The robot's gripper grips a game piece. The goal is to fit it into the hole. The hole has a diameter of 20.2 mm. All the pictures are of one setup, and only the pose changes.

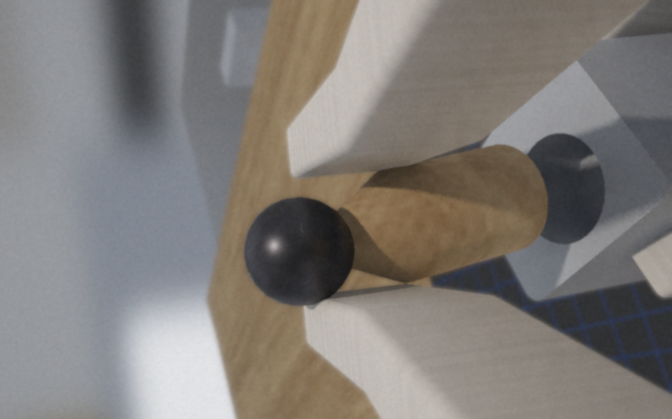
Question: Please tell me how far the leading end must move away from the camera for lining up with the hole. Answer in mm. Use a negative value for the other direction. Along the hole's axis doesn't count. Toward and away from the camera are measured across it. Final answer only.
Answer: -2.9
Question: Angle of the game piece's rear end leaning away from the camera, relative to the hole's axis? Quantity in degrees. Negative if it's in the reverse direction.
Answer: -6
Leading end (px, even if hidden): (504, 197)
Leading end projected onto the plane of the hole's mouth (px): (546, 191)
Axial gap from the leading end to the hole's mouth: 8.9 mm

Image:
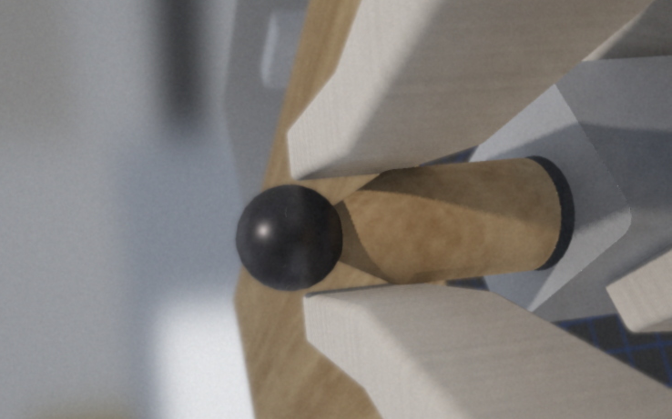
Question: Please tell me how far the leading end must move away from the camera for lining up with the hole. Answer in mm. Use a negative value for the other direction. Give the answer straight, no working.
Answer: 0.0
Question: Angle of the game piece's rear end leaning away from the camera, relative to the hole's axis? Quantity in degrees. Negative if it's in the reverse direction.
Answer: 0
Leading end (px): (523, 214)
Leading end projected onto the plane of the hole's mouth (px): (532, 213)
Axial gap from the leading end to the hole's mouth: 1.9 mm

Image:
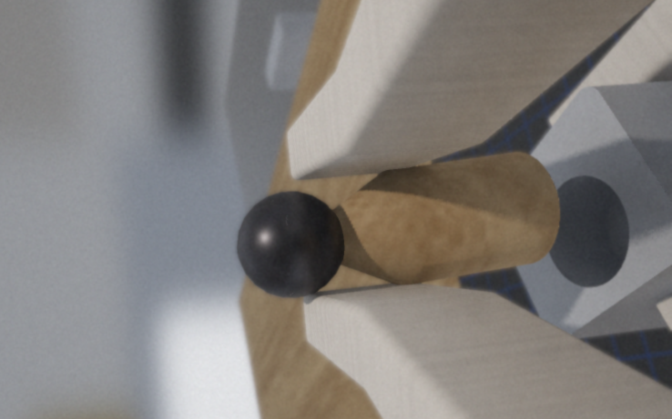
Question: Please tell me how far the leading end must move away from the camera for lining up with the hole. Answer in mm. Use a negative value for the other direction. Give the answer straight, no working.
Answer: +0.5
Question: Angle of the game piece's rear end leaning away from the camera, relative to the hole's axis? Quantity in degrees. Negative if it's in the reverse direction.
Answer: -1
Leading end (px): (521, 208)
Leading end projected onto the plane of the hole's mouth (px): (582, 202)
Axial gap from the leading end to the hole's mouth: 11.9 mm

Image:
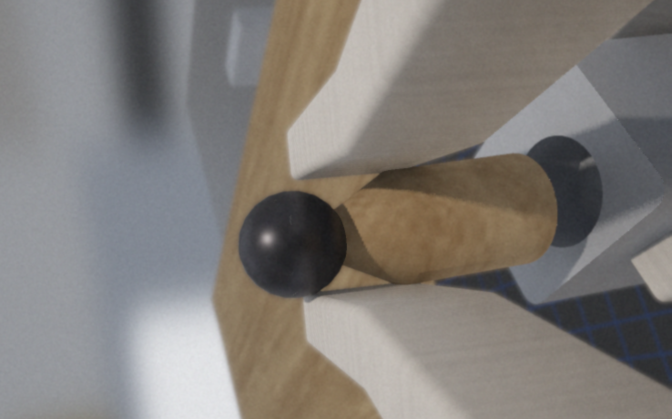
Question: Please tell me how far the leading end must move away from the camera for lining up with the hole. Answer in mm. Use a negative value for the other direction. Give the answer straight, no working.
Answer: -0.4
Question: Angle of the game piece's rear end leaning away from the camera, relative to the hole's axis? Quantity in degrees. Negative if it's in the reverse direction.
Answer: 0
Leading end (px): (517, 208)
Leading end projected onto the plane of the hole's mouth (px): (555, 202)
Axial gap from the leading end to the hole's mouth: 7.8 mm
